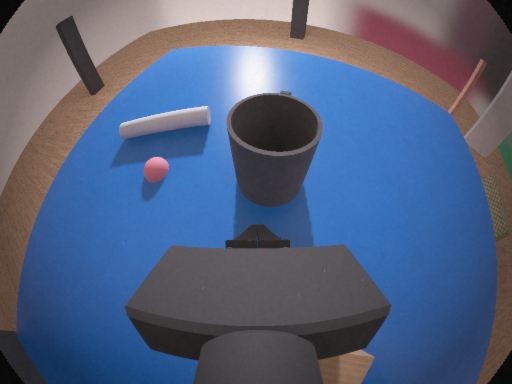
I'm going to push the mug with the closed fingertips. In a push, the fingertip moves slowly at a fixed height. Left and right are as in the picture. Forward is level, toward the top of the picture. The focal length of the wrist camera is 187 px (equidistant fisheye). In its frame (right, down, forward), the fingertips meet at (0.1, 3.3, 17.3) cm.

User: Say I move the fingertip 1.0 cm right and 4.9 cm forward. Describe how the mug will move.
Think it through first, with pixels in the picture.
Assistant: The push goes from (257, 227) to (267, 181).
In the picture, it goes mostly up.
The center of mass is at (273, 152). Projected to the push's height, it's at (271, 165).
The push's line passes through the center of mass.
Pushing up, through the center of mass, slides it with almost no turn.
Answer: It slides along with almost no turn.

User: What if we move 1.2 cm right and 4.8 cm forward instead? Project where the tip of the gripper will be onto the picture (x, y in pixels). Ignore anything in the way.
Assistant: (269, 182)

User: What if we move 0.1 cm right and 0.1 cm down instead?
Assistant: (259, 227)
